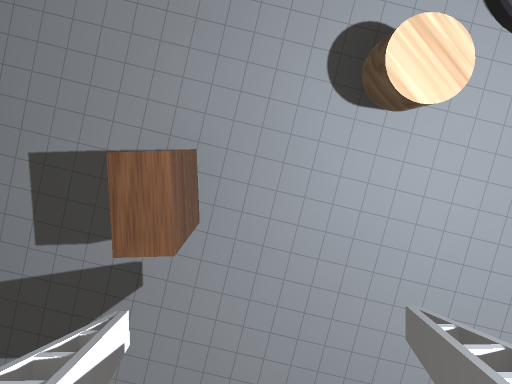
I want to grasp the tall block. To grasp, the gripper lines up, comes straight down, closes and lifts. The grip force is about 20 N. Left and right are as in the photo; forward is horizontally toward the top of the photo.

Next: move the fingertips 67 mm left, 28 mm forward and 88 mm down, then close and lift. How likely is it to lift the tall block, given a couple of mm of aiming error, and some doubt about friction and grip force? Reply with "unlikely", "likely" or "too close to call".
unlikely

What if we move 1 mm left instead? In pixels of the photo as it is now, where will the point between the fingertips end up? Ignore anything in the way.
[264, 325]

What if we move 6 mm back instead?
[267, 341]

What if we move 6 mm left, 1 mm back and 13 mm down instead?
[248, 313]

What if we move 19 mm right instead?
[324, 325]

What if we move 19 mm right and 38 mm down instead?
[310, 289]

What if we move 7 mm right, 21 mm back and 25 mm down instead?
[283, 352]

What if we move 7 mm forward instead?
[267, 304]

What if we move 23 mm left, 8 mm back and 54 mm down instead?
[213, 296]
